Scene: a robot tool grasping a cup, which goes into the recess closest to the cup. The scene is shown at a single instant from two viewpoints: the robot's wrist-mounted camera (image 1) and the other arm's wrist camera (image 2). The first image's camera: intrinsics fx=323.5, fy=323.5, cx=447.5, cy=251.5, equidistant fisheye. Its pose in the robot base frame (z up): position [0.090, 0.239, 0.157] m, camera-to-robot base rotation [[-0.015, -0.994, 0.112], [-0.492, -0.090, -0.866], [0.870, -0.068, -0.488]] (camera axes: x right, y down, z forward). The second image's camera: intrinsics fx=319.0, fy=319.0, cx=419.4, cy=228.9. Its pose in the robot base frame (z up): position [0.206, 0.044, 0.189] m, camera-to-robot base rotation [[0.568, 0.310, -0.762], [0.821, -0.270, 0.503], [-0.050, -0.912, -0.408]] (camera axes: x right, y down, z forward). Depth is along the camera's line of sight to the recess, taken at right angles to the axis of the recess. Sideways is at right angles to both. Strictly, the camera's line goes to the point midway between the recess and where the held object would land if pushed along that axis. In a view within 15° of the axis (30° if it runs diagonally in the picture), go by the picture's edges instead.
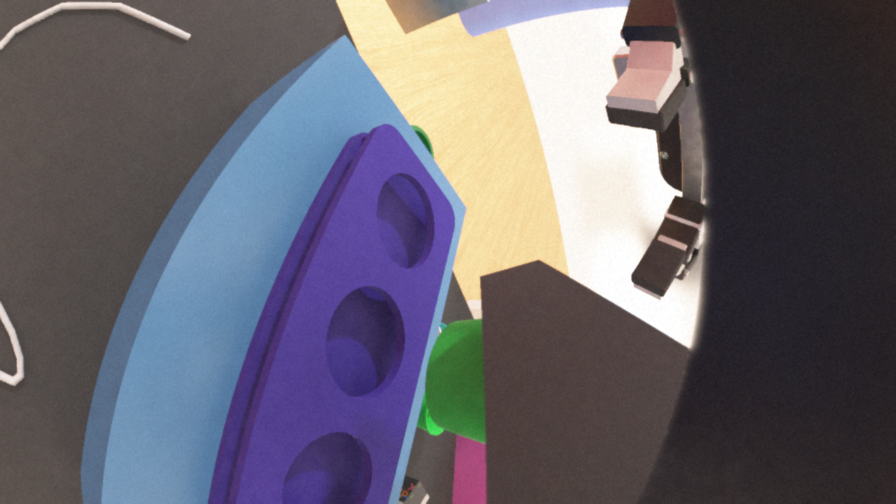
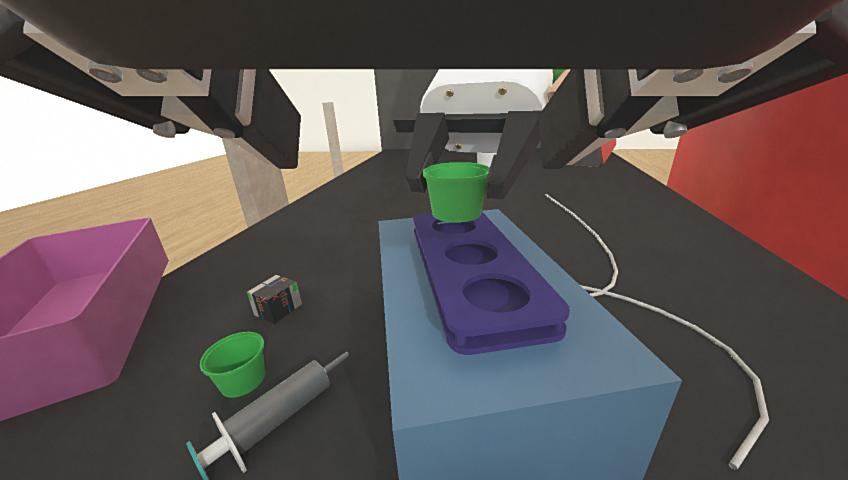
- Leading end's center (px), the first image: (455, 375)
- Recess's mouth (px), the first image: (370, 343)
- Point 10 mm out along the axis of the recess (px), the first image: (396, 346)
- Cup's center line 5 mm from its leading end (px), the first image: (472, 377)
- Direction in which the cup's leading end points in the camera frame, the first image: [-0.87, 0.07, 0.49]
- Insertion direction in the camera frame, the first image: [-0.87, 0.07, 0.49]
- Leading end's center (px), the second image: (456, 212)
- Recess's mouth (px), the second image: (470, 251)
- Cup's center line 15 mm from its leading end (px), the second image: (456, 189)
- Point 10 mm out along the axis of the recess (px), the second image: (471, 237)
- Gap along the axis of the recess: 25.4 mm
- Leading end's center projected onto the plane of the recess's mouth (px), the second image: (456, 249)
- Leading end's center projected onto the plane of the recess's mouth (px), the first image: (383, 364)
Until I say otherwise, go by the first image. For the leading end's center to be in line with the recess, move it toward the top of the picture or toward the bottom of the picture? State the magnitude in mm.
5.8 mm up
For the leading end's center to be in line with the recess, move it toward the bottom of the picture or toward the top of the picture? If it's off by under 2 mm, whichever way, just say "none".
Up
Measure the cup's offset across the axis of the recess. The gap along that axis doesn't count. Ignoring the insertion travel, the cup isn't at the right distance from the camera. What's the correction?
Bring it closer to the camera.
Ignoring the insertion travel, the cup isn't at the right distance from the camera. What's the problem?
It's too far from the camera.
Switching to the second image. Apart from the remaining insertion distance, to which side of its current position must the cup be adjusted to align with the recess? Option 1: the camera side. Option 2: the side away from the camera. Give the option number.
1
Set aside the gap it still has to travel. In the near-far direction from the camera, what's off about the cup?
It's too far from the camera.
